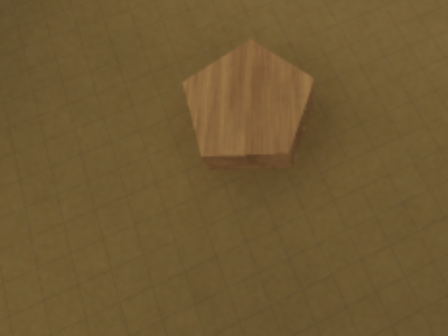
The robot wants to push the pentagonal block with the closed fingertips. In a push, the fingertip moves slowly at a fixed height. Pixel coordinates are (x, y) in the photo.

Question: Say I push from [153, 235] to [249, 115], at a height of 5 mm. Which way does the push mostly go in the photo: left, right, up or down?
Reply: up

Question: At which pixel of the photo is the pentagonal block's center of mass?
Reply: [250, 108]

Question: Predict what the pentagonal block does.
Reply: It slides along with almost no turn.
